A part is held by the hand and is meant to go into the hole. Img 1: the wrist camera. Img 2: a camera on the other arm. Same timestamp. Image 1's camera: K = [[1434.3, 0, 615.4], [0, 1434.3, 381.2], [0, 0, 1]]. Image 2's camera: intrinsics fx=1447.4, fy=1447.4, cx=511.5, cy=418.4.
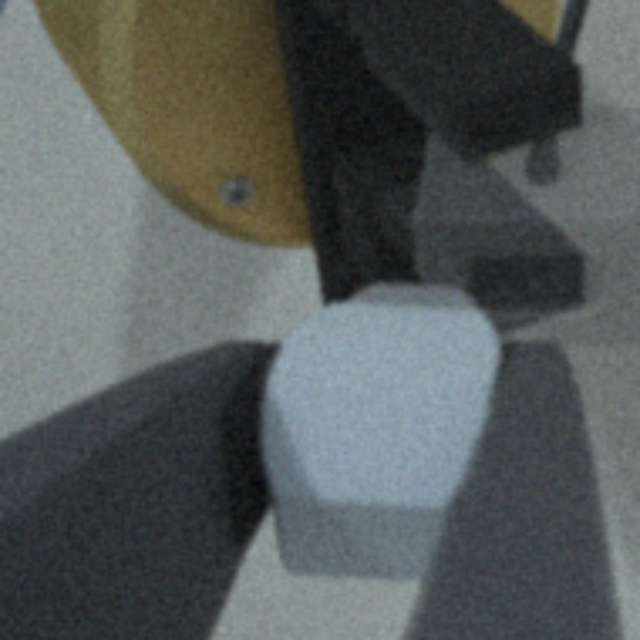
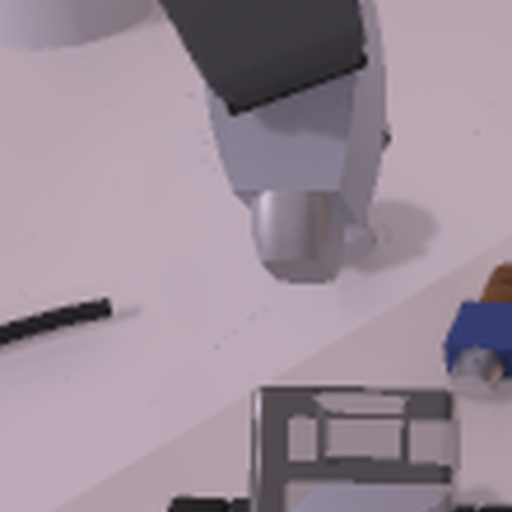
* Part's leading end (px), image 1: (417, 308)
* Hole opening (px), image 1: (534, 286)
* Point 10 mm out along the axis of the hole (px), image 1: (530, 342)
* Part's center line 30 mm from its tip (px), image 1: (371, 508)
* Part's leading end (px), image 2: (299, 272)
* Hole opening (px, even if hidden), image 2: (365, 404)
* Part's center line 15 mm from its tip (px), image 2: (300, 119)
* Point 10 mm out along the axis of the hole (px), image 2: (368, 309)
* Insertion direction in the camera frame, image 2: [-0.02, 0.99, -0.12]
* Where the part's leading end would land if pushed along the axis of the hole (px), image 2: (294, 387)
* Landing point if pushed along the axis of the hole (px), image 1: (428, 246)

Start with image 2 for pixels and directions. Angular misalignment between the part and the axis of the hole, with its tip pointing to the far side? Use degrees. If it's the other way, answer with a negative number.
+1.6

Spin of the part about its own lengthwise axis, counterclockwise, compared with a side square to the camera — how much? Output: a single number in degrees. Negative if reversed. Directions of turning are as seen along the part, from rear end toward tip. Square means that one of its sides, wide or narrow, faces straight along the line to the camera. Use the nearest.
-10.6

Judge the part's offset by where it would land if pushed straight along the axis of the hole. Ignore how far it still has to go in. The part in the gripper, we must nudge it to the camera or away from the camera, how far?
Away from the camera, 10.9 mm.

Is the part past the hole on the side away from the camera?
No

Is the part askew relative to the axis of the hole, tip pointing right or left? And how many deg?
Right, 1.8°

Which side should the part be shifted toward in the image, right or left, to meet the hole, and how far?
Right, 7.0 mm

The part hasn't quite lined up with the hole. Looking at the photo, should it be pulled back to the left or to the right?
It should be pulled back to the right.

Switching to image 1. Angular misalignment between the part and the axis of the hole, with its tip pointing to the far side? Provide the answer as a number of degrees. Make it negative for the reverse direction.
+1.2

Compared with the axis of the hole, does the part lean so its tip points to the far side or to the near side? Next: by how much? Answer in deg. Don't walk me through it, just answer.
Far side, 1.2°

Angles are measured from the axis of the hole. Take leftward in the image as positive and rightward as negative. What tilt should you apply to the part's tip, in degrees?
2.1°

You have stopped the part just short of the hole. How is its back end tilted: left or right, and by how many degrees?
Left, 2.1°

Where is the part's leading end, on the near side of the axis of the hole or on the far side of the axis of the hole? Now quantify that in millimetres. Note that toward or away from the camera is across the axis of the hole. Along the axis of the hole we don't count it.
Near side, 3.8 mm
